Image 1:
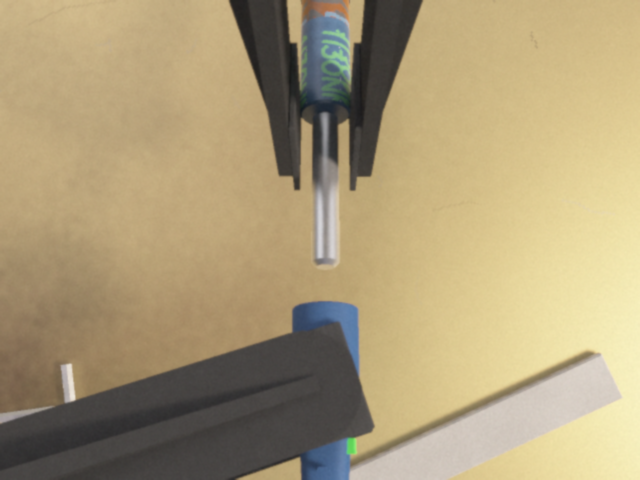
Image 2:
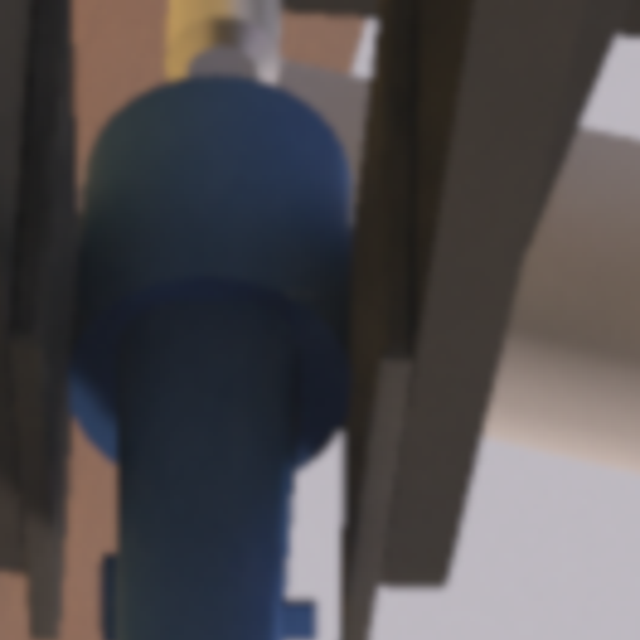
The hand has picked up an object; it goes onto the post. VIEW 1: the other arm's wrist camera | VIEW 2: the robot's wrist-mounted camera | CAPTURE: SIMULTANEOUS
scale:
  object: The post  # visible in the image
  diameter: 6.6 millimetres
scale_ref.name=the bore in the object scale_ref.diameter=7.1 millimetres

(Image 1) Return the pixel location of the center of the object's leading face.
(325,308)
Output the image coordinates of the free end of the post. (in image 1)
(325,267)
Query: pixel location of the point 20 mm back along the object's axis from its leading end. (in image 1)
(325,399)
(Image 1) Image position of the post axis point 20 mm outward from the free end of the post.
(325,354)
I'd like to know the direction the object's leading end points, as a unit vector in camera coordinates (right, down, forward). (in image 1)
[0.00, -0.94, 0.33]
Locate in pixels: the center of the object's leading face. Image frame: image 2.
(217,183)
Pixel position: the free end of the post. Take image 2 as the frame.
(221,77)
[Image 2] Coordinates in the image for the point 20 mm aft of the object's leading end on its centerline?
(208,425)
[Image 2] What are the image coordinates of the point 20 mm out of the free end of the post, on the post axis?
(212,301)
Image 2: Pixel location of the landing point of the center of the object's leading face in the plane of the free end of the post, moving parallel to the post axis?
(221,77)
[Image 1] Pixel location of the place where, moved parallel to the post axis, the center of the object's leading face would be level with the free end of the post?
(325,267)
